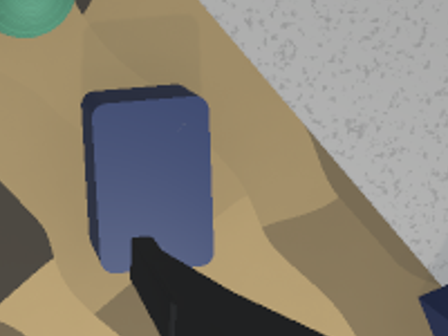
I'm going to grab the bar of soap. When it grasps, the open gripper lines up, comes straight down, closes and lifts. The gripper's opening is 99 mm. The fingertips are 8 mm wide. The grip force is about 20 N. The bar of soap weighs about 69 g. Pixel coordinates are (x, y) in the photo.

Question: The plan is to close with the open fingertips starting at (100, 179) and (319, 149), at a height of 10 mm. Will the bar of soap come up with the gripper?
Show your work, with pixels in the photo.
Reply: Way in: a finger hits the bar of soap at (95, 180).
Answer: No
